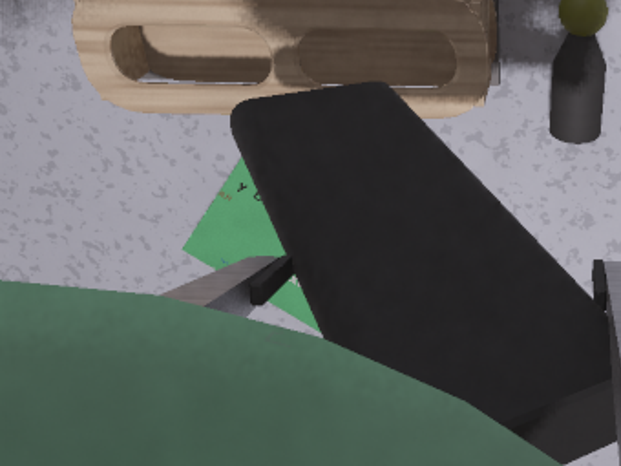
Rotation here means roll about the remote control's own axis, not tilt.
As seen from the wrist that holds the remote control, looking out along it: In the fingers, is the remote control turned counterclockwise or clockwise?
clockwise

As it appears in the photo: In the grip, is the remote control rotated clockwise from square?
yes

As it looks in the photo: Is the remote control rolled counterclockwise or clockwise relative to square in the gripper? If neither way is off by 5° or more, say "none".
none

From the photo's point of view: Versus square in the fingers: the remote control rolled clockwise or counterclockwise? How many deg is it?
3° clockwise
